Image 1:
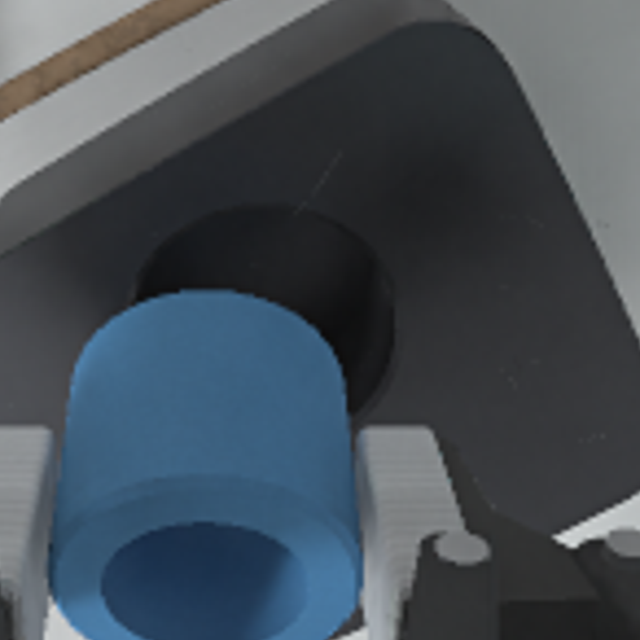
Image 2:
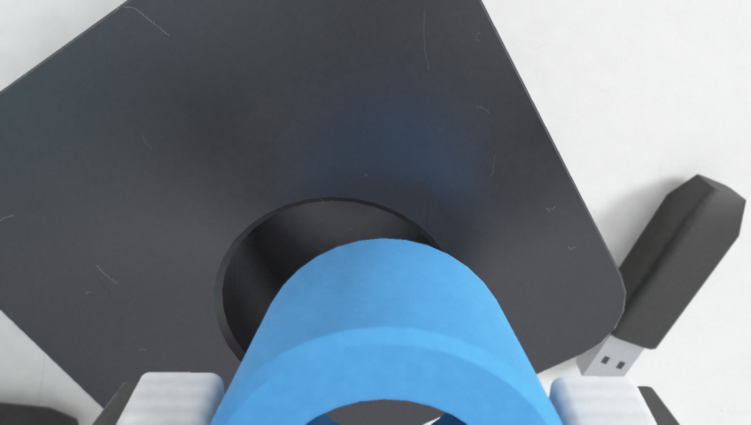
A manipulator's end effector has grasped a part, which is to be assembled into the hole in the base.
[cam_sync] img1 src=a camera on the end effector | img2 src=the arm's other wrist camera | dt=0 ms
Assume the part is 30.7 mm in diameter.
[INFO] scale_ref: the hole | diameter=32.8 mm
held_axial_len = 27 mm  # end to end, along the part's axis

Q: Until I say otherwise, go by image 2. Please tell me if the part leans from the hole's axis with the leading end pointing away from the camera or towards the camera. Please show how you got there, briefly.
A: If it were straight, the part would be seen about 39° from end-on
It's seen about 25° from end-on
Its rear end leans 39 - 25 = 14° towards the camera, so its leading end points away from the camera
Final answer: away
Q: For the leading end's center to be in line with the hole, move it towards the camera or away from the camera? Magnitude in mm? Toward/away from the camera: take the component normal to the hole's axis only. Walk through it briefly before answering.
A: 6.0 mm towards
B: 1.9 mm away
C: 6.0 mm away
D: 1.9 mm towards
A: Image 2: leading end at (384, 361), hole at (336, 309)
Image 1: leading end at (207, 400), hole at (263, 338)
Let g be the gap along the axis, d the offset away from image 2's camera, and s the offset to the right in image 2
s ≈ 6.5 mm
In image 2 it looks 5.7 mm out along the axis: 0.57 g + 0.82 d - 0.05 s = 5.7
In image 1 it looks 6.5 mm out along the axis: 0.43 g - 0.89 d - 0.13 s = 6.5
Solving: g = 13.2 mm, d = -1.9 mm
Final answer: B
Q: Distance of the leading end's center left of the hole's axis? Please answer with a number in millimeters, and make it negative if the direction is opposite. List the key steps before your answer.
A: Leading end at (384, 361), hole at (336, 309)
Gap along the axis ≈ 13.3 mm
Pushed straight in, it lands at (383, 300)
Its miss has a component of 46.5 px right
Scale that way ≈ 7.1 px/mm
Offset = 46.5 / 7.1 = 6.5 mm
Final answer: -6.5
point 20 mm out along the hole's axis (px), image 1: (269, 418)
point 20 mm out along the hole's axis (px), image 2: (325, 411)
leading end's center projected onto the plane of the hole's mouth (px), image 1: (209, 348)
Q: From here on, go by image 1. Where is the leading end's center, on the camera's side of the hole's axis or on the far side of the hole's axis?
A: far side
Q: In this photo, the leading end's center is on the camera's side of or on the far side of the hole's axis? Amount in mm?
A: far side, 1.2 mm
